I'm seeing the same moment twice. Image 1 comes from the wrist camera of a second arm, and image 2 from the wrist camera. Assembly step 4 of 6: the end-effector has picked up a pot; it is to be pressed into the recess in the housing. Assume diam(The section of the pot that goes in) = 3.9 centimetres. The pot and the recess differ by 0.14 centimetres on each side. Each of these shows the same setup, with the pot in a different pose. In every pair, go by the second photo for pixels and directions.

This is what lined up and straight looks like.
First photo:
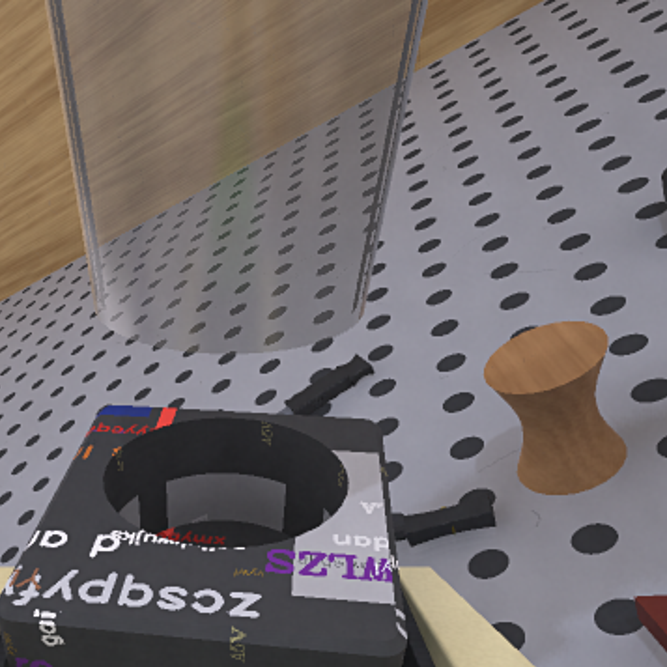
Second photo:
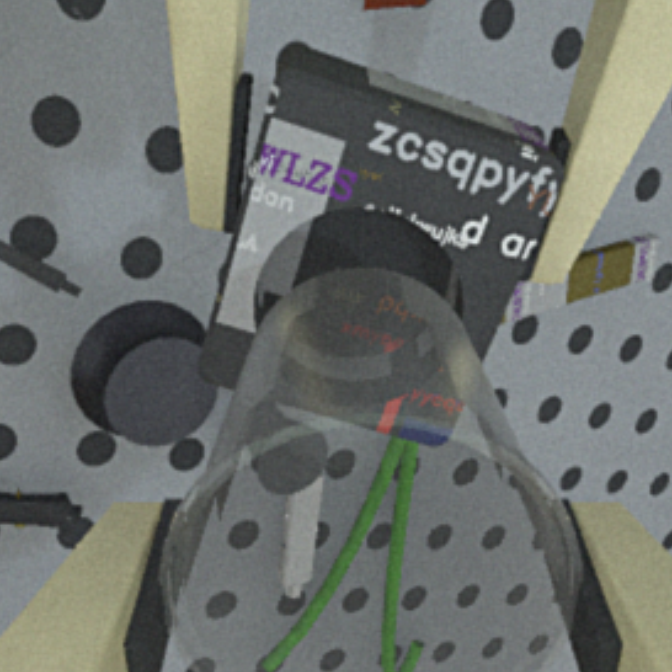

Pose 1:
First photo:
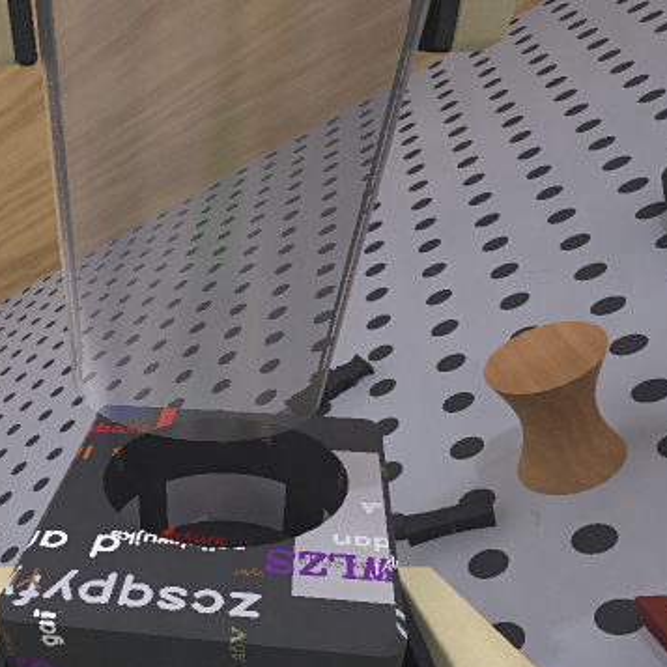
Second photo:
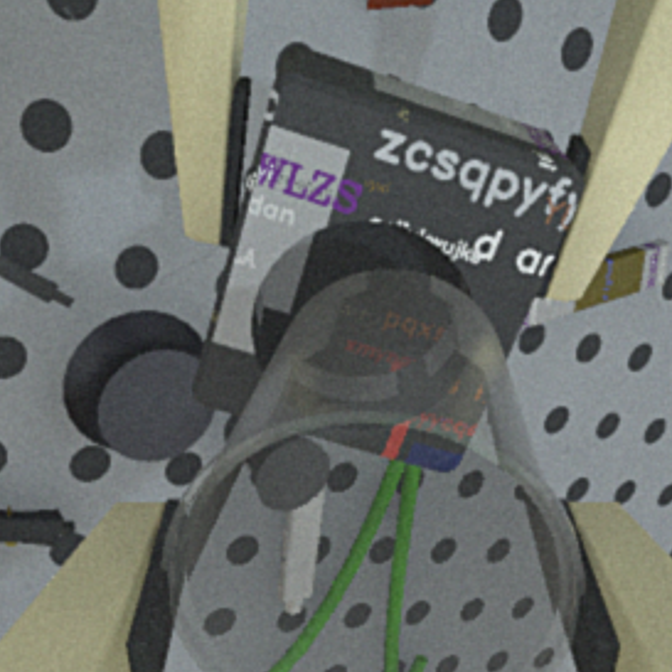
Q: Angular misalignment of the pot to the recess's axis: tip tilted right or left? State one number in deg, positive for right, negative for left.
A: 5
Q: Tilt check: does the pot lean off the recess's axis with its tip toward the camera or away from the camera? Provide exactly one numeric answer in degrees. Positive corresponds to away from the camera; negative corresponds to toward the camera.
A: 1
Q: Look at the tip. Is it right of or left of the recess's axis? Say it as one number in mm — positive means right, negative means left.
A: 4

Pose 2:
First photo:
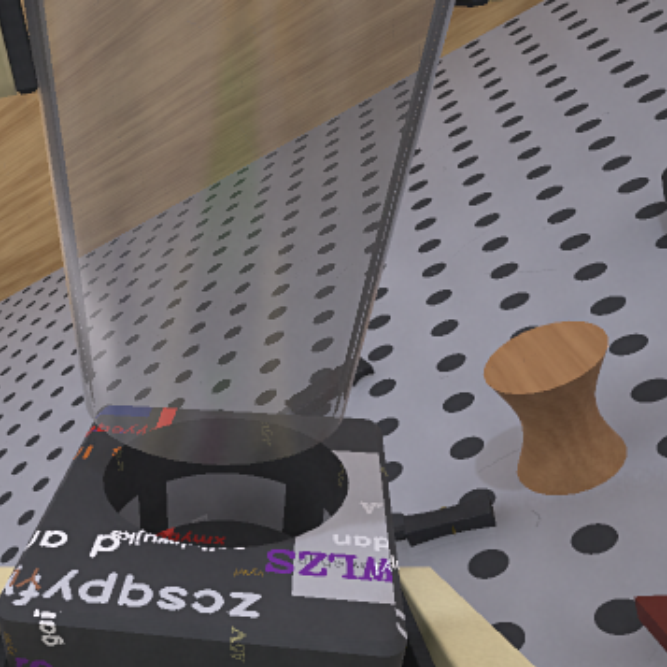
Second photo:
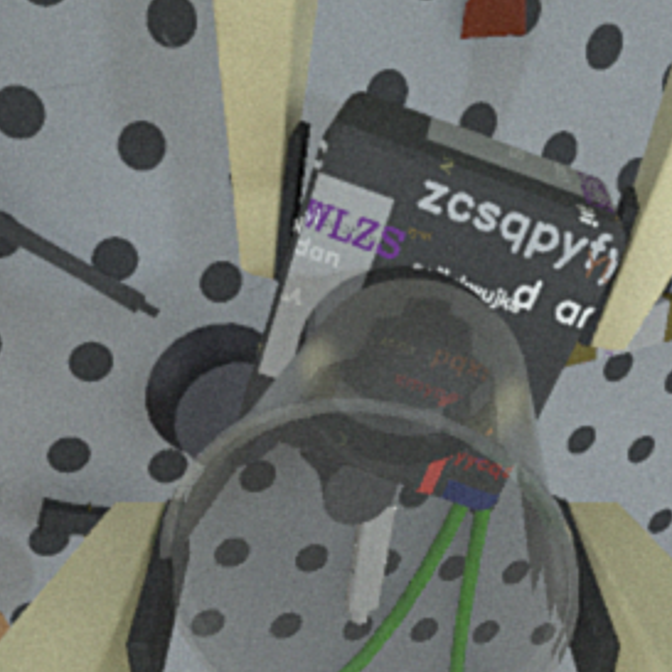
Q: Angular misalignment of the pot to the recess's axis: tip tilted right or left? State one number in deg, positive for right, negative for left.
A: 2
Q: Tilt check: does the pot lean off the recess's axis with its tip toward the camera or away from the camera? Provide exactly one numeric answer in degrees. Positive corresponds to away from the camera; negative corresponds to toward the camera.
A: 3
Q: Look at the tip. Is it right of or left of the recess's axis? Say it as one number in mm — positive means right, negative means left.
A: 2
